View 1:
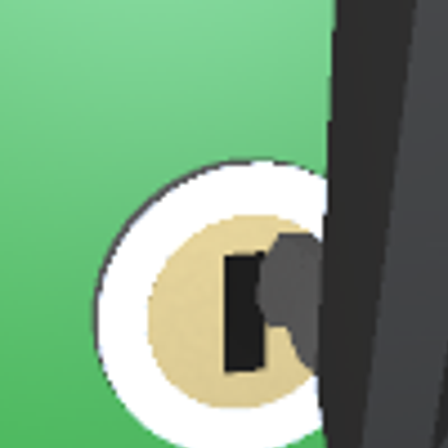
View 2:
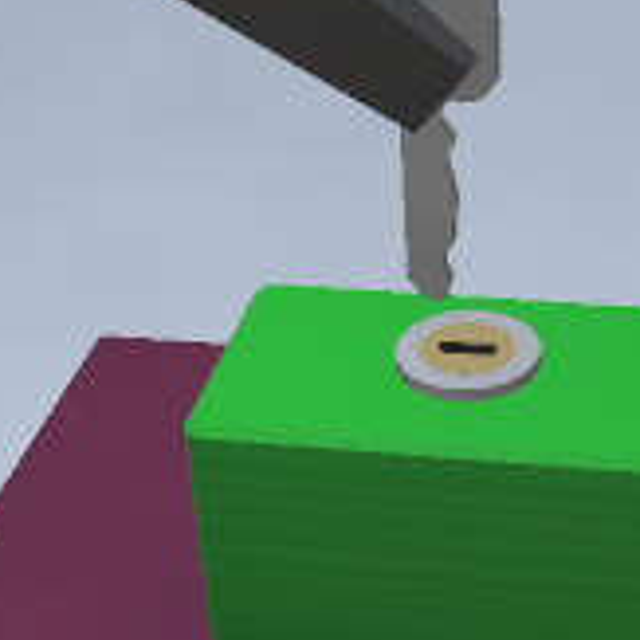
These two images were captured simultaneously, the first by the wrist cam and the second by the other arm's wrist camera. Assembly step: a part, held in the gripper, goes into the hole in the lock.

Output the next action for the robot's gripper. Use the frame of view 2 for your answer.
Swing the part's rear end 3° nearer to the camera, pivoting on its leading end. Twist it 6° anticlockwise, as seen from its rear end. Move the part 4 mm to the right and 1 mm nearer to the camera. Then guide it straight in.
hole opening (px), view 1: (245, 312)
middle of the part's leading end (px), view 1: (275, 282)
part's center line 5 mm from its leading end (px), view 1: (299, 300)
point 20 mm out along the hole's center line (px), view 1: (324, 390)
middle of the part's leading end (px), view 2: (437, 297)
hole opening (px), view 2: (467, 348)
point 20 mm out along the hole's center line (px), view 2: (462, 222)
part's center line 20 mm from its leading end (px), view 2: (431, 164)
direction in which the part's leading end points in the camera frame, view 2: [0.03, 0.90, 0.43]
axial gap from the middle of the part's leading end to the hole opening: 8 mm
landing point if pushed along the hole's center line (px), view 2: (439, 346)
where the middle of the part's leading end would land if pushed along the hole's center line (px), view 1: (245, 255)
